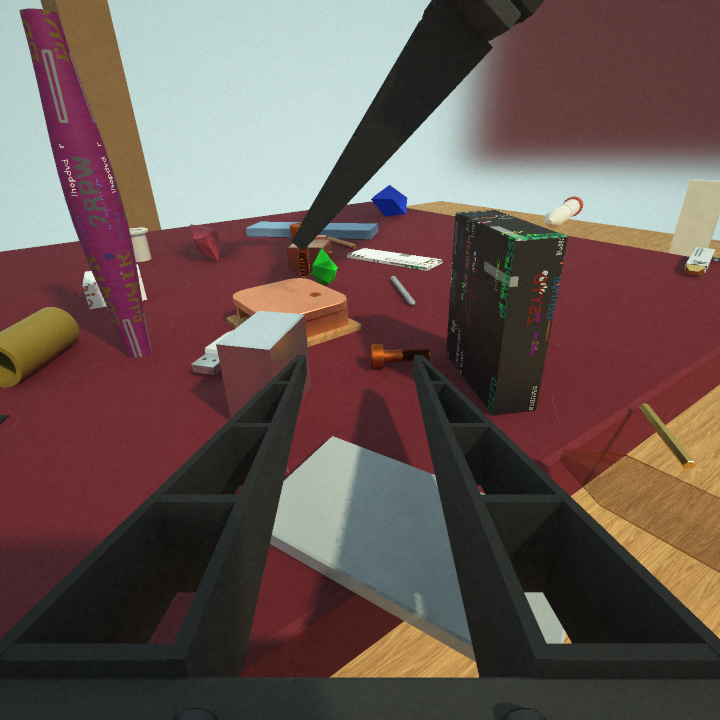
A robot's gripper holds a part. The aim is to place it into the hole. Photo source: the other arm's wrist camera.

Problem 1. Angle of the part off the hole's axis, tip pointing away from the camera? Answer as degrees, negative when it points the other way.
-1
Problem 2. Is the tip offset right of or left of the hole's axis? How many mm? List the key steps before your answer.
Tip at [305, 275], hole at [315, 294]
Gap along the axis ≈ 11.8 mm
Pushed straight in, it lands at [307, 296]
Its miss has a component of 8.4 px left
Scale that way ≈ 1.79 px/mm
Offset = 8.4 / 1.79 = 4.7 mm
Answer: 4.7 mm left
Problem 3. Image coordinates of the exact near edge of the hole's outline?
[315, 296]
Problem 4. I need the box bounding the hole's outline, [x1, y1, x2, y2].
[308, 292, 321, 296]
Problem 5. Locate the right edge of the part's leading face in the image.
[310, 275]
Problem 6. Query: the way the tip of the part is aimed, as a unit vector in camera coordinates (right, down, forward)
[0.04, 0.90, 0.44]
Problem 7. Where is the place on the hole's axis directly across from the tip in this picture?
[313, 274]
